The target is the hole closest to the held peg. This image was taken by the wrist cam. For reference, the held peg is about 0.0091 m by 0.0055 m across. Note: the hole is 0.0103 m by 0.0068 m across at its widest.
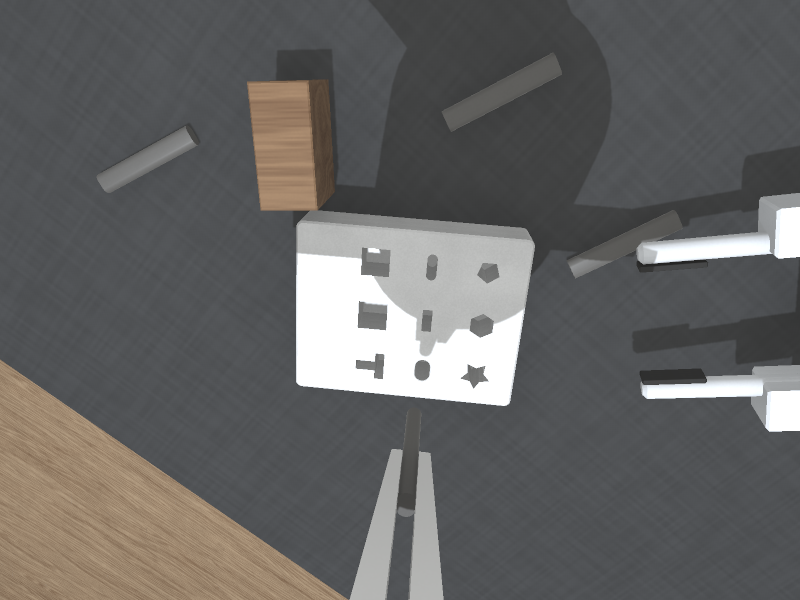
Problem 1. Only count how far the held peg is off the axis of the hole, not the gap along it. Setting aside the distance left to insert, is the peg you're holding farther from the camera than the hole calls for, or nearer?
Nearer

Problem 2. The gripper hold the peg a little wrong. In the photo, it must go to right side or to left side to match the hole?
Right side
